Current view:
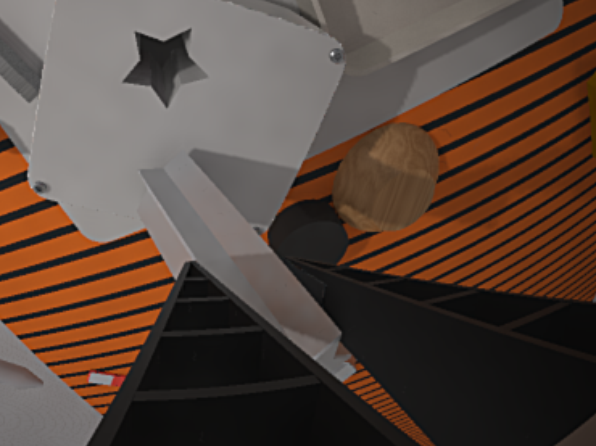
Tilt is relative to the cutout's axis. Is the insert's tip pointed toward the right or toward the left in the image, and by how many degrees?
Toward the left, 19°
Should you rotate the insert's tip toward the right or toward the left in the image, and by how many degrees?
Toward the right, 19°
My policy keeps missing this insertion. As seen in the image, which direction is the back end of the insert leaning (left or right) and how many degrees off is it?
Right, 19 degrees
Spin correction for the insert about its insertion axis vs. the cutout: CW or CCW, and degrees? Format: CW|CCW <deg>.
CW 13
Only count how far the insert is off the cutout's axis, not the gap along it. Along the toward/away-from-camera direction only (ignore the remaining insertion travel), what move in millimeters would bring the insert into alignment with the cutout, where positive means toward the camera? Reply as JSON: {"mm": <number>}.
{"mm": 43}
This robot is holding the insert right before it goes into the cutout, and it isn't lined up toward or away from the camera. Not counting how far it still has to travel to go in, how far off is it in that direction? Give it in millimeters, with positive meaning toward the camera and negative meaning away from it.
-43 mm
